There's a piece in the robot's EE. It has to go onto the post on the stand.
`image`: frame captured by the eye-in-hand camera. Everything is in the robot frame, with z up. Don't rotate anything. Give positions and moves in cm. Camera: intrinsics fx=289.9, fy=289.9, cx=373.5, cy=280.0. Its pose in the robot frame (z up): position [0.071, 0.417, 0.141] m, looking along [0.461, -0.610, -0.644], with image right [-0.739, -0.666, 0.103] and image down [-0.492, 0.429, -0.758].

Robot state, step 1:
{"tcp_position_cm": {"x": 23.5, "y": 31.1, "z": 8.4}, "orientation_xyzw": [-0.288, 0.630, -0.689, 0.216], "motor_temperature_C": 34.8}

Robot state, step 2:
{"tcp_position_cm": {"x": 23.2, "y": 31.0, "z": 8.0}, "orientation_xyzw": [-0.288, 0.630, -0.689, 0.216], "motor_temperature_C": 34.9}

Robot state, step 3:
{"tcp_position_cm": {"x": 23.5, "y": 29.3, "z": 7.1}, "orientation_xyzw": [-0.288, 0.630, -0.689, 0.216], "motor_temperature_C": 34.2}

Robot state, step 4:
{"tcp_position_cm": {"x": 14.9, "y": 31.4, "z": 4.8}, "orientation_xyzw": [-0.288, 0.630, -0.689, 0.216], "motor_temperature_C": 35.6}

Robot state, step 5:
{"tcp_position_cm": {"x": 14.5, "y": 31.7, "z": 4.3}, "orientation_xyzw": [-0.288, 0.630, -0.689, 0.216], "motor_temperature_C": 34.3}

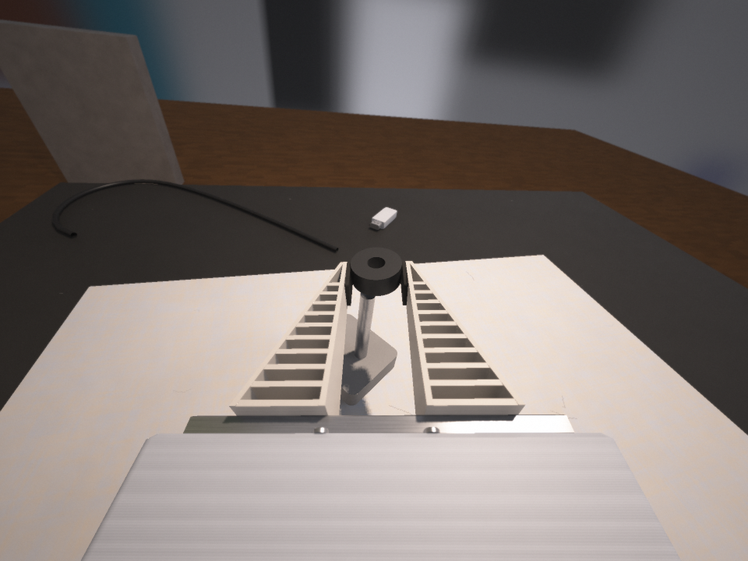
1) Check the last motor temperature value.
34.3 C
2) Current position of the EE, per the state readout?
{"x": 14.5, "y": 31.7, "z": 4.3}
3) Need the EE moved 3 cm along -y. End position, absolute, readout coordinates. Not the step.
{"x": 14.5, "y": 28.7, "z": 4.3}
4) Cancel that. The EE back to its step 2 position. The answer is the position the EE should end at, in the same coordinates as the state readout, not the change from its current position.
{"x": 23.2, "y": 31.0, "z": 8.0}
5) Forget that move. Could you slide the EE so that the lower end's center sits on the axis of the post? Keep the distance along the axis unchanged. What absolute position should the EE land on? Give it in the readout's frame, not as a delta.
{"x": 14.8, "y": 31.9, "z": 4.3}
